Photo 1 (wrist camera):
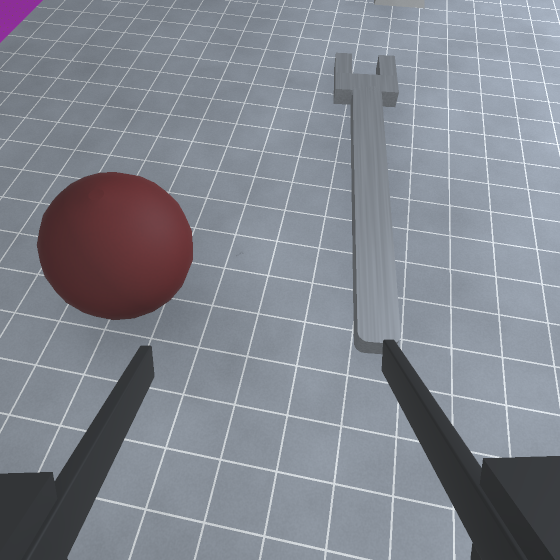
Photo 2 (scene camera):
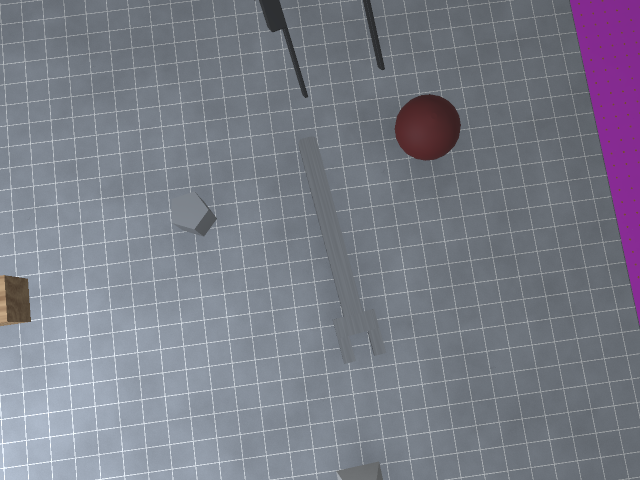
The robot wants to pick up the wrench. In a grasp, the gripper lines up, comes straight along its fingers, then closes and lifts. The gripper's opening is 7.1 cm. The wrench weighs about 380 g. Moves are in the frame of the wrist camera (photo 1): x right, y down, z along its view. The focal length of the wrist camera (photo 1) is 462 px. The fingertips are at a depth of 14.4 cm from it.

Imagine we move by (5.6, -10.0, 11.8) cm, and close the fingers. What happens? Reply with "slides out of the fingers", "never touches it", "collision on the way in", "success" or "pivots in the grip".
success
